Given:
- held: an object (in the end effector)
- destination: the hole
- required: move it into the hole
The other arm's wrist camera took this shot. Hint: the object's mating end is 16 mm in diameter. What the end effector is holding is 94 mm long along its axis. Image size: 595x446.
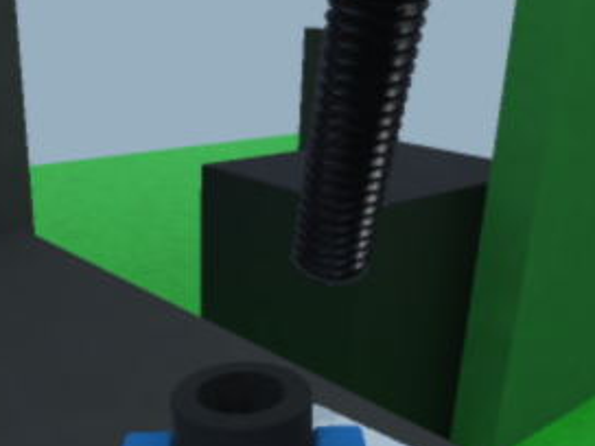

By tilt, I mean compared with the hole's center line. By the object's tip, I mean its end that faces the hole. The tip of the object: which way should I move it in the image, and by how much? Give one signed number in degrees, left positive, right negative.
-7°
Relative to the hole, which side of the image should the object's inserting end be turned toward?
Right
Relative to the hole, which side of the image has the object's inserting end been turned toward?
Left
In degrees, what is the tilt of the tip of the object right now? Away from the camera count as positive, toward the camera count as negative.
+20°
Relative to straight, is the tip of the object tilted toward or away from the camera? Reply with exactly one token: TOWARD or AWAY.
AWAY
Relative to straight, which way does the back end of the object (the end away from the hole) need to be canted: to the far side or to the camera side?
Far side
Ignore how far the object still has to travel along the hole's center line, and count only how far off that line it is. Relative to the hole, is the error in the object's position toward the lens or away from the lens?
Away from the lens
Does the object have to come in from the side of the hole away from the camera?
Yes
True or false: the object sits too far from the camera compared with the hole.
True
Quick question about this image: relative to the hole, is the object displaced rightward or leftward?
It's displaced rightward.
